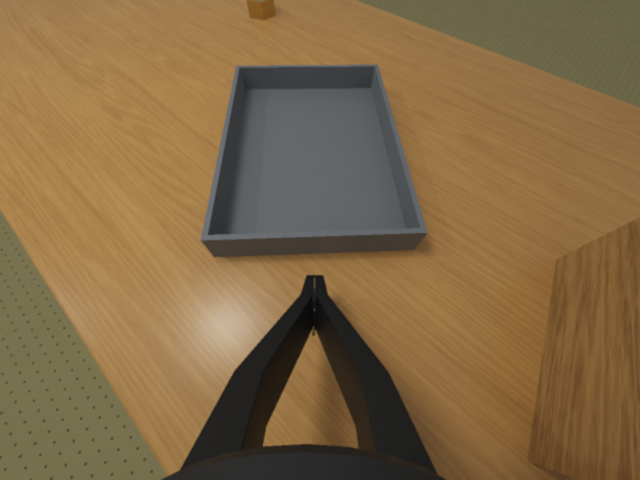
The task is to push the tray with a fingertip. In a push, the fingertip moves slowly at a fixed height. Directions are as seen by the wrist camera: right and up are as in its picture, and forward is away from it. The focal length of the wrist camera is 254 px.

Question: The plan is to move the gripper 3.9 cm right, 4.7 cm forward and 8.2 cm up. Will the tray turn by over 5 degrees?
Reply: Yes.

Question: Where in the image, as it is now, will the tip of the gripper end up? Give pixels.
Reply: (365, 175)

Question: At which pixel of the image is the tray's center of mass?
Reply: (311, 148)

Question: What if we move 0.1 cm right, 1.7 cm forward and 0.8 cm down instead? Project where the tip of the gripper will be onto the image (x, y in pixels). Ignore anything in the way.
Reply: (316, 297)

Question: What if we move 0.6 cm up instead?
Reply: (314, 280)
